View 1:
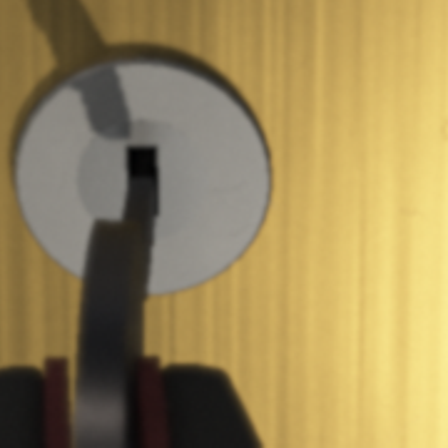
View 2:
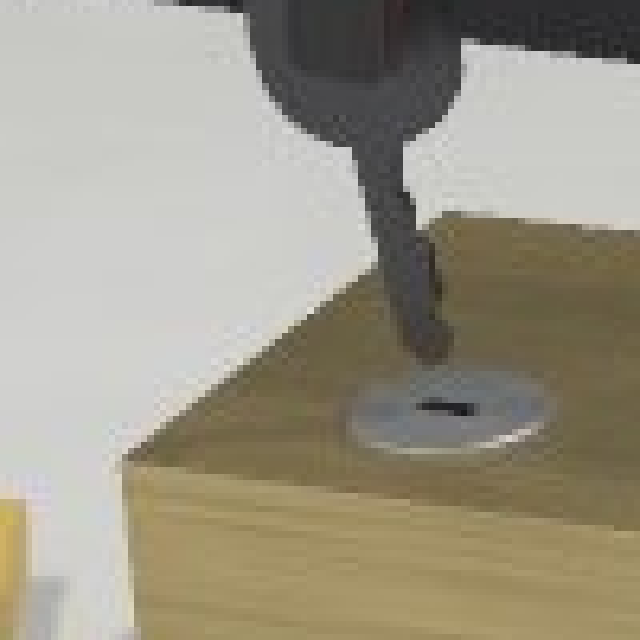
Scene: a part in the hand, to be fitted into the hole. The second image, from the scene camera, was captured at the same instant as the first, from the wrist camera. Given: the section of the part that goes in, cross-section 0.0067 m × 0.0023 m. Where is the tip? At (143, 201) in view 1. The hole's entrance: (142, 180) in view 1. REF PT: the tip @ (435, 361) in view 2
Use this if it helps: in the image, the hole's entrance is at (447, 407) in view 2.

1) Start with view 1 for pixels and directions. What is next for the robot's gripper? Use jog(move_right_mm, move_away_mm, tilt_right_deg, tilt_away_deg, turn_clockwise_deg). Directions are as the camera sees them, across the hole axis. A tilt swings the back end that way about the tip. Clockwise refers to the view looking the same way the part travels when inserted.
jog(0.0, 1.1, 4, 8, 0)
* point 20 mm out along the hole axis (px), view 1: (144, 297)
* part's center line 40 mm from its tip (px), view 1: (112, 406)
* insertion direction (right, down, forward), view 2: [0.09, 0.94, 0.32]
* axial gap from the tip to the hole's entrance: 6 mm
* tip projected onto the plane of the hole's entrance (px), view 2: (439, 406)
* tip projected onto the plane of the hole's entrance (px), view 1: (142, 170)
